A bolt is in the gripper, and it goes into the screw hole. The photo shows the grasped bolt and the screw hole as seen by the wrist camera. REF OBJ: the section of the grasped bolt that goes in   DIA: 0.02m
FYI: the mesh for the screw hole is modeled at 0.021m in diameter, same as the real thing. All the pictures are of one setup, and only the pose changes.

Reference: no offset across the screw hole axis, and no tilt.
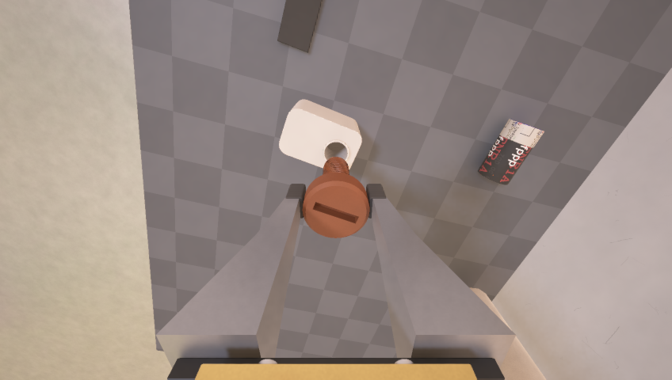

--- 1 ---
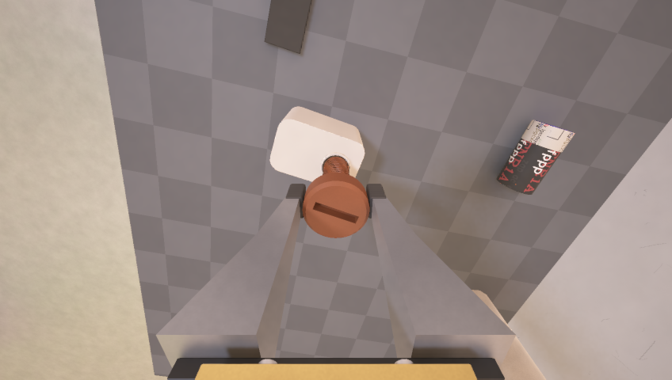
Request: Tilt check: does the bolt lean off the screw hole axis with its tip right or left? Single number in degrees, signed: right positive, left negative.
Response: 0

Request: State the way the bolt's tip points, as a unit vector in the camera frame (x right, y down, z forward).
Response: [0.00, -0.46, 0.89]

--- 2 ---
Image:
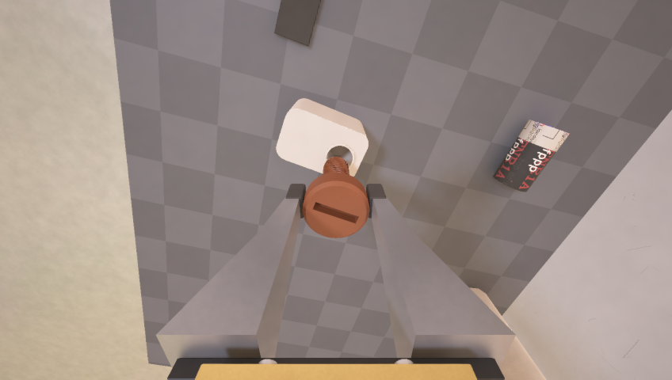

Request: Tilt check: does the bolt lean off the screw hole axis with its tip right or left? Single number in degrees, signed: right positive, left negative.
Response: 0

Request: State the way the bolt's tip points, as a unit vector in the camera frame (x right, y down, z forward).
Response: [0.00, -0.46, 0.89]

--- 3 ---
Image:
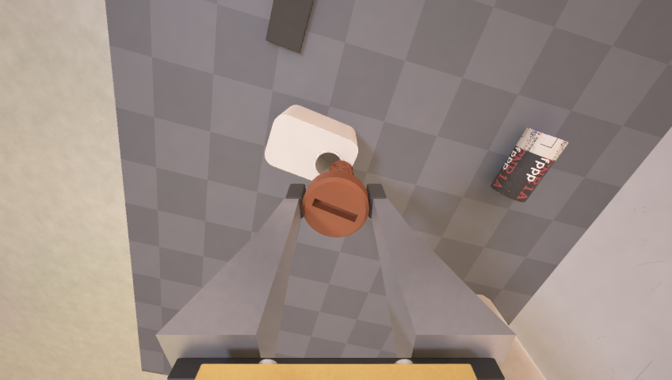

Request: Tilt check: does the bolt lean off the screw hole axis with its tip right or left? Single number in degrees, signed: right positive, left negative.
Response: 3

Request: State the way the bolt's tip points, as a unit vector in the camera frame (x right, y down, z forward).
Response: [0.07, -0.39, 0.92]

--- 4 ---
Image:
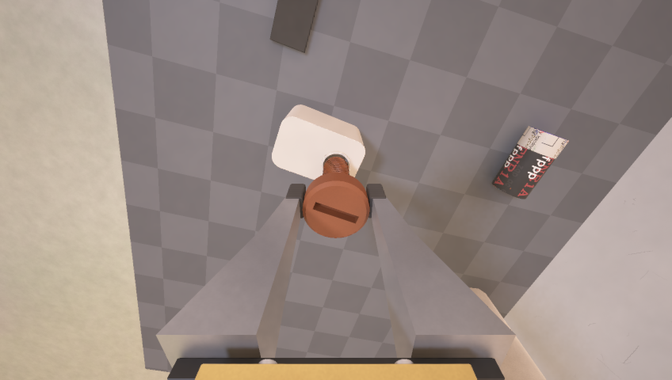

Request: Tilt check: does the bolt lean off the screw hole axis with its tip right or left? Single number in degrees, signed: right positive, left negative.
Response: 0

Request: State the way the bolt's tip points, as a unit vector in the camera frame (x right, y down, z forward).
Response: [0.00, -0.46, 0.89]

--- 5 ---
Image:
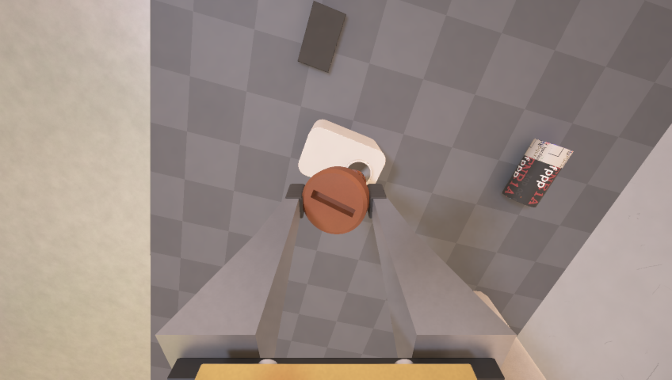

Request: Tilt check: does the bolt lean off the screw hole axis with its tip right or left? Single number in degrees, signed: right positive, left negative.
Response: 12

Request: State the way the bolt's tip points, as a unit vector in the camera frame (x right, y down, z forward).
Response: [0.24, -0.22, 0.95]

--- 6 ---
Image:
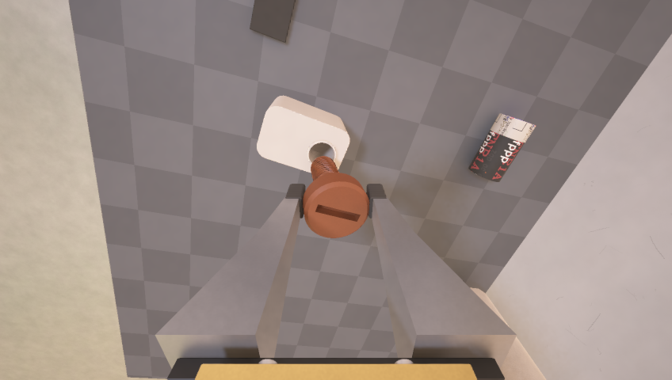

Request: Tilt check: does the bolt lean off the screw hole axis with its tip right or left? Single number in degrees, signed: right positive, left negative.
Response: -5

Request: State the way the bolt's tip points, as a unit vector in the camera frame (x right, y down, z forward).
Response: [-0.17, -0.47, 0.87]

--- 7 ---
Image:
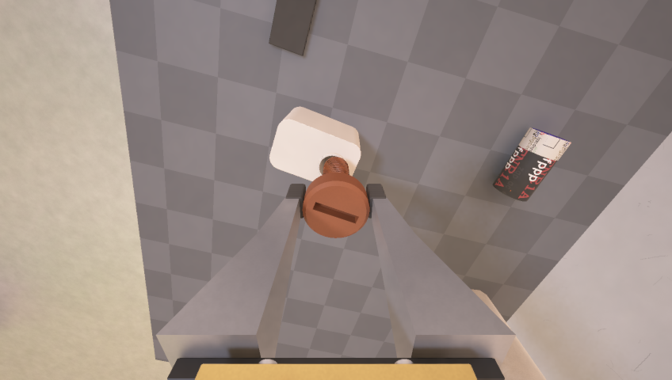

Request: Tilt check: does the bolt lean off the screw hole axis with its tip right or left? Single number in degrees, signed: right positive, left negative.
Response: -2

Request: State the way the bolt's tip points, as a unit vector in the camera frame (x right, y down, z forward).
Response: [0.00, -0.46, 0.89]
